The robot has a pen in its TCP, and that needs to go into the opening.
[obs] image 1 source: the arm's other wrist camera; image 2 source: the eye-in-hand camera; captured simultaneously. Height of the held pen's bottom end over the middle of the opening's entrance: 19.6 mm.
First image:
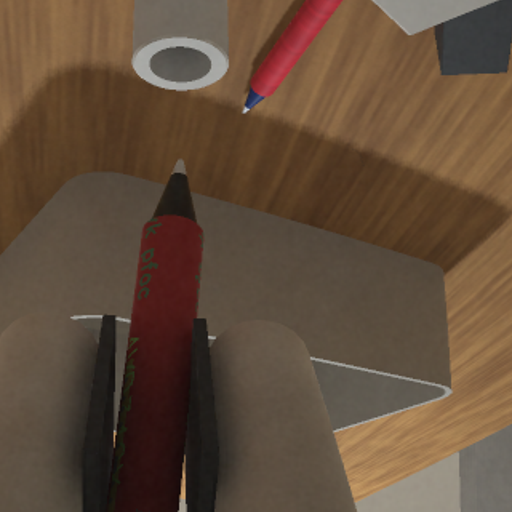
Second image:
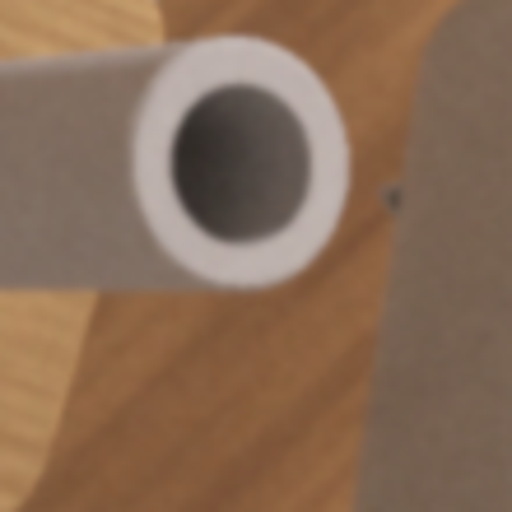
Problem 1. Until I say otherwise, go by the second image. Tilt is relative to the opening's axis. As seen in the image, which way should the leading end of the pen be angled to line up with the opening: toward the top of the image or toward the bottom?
bottom
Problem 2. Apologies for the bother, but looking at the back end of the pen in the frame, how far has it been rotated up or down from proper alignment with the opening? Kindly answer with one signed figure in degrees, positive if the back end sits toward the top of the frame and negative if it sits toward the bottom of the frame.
-10°
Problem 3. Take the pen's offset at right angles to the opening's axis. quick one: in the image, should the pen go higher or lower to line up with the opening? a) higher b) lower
a
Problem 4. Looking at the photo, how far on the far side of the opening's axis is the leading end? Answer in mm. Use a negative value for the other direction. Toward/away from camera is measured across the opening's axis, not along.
-2.5
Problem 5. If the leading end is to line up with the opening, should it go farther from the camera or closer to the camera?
farther
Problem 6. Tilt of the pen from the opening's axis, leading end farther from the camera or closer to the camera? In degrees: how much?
6 deg farther
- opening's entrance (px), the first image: (180, 64)
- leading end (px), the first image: (180, 160)
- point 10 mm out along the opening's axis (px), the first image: (179, 117)
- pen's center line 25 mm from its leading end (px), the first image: (165, 304)
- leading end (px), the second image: (384, 192)
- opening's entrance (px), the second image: (242, 164)
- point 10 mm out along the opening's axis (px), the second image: (329, 160)
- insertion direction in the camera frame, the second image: [-0.62, -0.01, 0.78]
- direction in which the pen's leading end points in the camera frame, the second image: [-0.54, -0.19, 0.82]
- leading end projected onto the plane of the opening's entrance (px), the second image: (208, 198)
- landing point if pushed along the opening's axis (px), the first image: (181, 53)
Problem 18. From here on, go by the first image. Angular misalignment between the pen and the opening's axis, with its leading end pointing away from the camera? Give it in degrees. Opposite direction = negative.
11
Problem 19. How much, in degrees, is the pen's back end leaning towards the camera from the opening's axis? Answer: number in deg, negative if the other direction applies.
11
